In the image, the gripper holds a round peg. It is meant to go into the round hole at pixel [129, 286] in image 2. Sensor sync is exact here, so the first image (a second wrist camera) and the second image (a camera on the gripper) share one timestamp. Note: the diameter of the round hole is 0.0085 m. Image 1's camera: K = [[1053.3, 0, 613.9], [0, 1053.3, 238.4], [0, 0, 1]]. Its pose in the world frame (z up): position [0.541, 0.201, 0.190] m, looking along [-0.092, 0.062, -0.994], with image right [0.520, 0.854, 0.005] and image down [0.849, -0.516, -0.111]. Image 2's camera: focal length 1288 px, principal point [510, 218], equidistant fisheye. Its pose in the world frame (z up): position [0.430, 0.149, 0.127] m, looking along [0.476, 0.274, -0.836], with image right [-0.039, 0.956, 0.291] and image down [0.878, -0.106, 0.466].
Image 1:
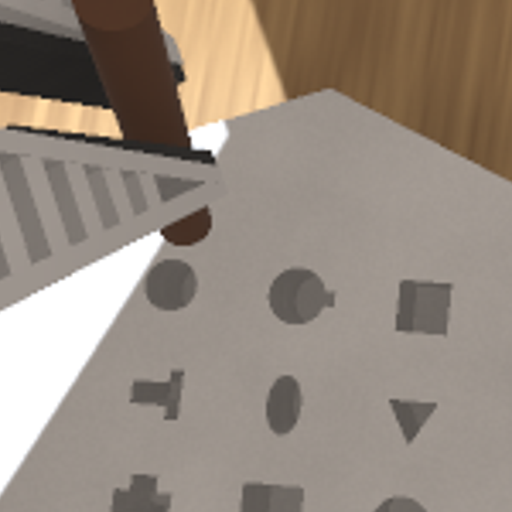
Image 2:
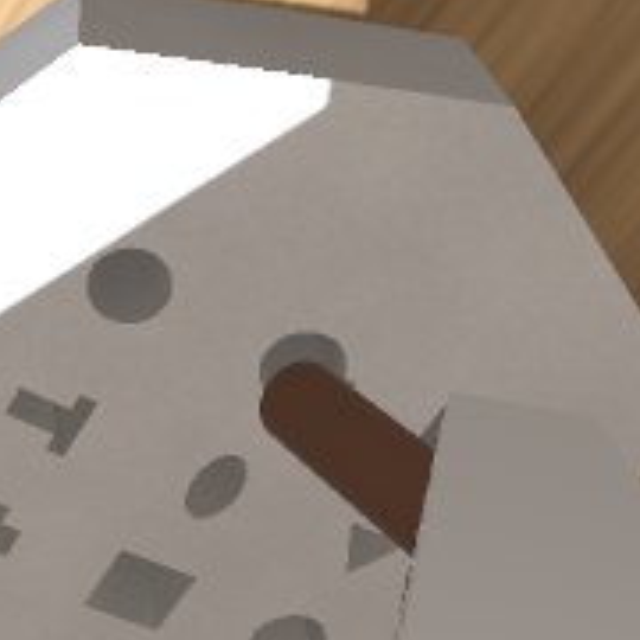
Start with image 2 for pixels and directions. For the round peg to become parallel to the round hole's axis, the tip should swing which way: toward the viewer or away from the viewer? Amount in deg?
toward, 7 degrees
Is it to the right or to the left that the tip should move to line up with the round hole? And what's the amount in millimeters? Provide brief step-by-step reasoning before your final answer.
Tip at [298, 400], round hole at [129, 286]
Gap along the axis ≈ 22.4 mm
Pushed straight in, it lands at [262, 266]
Its miss has a component of 134.6 px to the right
Scale that way ≈ 10.25 px/mm
Offset = 134.6 / 10.25 = 13.1 mm
So: left, 13.1 mm
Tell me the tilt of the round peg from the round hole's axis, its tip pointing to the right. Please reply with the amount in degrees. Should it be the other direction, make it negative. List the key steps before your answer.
Tip at [298, 400]
10 mm back along its center line: [360, 451]
If it were straight, that would be at [318, 476]
The difference has a component of 45.7 px to the right
At about 12.96 px/mm, that's 45.7 / 12.96 = 3.5 mm
Its tail end leans asin(3.5 / 10) = 20° that way, so its tip points to the left
So: -20
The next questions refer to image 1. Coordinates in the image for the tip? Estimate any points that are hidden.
[184, 222]
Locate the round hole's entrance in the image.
[170, 284]
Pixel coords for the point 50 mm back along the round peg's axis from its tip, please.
[119, 19]
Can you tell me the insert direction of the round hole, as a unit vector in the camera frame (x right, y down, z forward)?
[-0.01, 0.11, 0.99]
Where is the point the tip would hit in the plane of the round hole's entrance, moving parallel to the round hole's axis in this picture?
[239, 240]
